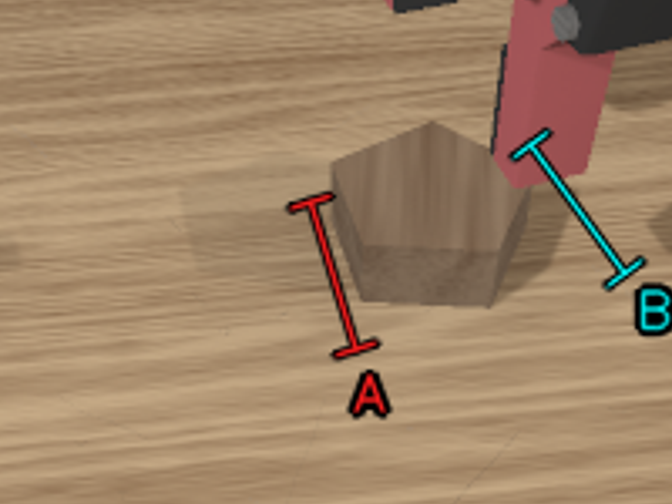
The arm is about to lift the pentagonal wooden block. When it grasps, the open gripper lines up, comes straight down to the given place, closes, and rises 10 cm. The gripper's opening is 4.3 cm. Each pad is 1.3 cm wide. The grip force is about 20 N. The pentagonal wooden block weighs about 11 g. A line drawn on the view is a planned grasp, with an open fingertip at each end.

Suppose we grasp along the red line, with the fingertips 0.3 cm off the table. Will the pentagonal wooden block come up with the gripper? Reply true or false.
false
